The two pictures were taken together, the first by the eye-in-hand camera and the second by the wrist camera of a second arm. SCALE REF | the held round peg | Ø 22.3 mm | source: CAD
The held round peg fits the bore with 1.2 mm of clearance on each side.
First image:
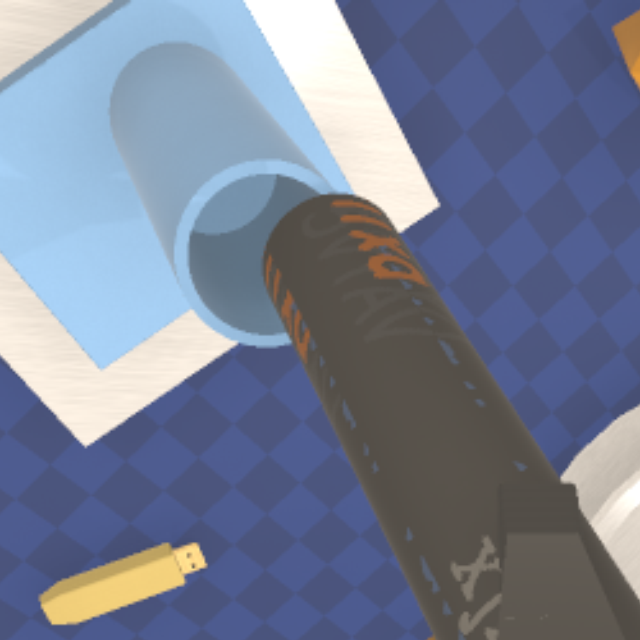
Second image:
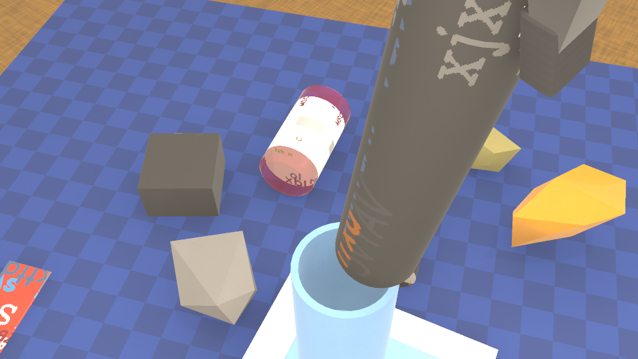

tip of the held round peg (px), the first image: (332,263)
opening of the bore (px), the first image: (268,257)
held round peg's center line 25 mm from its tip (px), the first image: (381,349)
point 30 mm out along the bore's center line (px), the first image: (317,334)
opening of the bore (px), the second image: (345,267)
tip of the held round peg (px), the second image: (377,248)
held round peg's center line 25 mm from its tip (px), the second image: (396,200)
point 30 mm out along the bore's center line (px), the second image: (349,198)
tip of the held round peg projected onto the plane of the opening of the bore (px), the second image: (377,251)
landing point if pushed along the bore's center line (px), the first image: (329,259)

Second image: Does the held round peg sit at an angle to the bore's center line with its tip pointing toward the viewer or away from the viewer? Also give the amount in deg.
6 degrees away

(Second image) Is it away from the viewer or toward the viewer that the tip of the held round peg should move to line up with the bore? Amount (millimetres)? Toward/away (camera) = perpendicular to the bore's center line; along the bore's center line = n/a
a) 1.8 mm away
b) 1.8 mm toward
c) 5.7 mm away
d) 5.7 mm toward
d

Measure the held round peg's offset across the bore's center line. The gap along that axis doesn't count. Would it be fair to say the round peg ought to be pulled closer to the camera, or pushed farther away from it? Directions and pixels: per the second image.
pulled

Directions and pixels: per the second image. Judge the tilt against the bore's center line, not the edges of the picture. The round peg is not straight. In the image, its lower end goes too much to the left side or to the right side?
left

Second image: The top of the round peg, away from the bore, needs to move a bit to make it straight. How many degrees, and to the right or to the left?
7° to the left

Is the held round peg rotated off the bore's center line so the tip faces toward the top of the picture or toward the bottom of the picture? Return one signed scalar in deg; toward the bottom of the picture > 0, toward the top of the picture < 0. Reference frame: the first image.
-9
